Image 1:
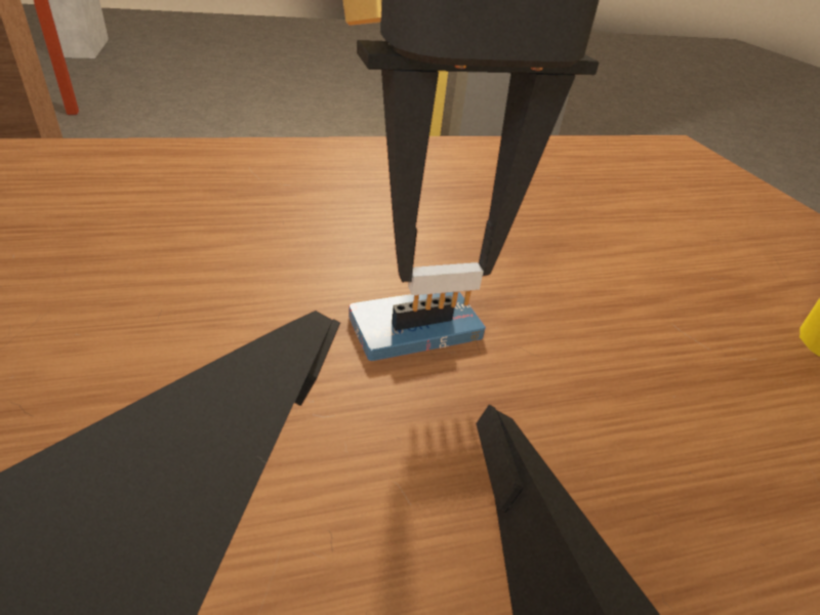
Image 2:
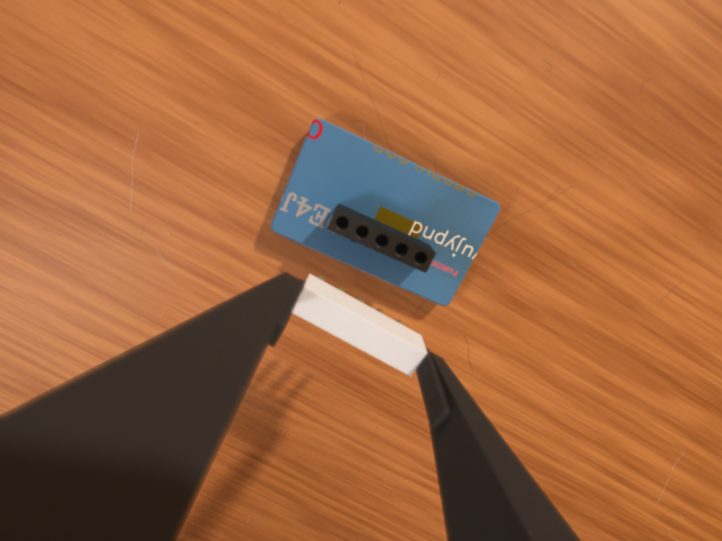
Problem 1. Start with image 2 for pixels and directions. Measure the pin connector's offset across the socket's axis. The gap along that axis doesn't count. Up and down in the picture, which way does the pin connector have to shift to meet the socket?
Up
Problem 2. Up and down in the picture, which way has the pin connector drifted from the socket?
Down
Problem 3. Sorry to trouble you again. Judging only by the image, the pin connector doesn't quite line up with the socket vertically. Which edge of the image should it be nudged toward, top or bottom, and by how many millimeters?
Top, 19.1 mm
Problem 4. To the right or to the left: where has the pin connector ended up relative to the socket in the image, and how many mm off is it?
To the left, 8.2 mm
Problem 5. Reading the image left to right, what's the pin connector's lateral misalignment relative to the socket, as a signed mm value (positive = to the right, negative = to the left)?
-8.2 mm
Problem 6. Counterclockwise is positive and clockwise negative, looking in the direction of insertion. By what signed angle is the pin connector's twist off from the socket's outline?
-6°
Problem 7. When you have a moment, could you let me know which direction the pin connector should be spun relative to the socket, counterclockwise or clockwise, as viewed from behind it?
Counterclockwise
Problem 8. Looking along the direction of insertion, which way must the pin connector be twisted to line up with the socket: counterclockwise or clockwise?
counterclockwise
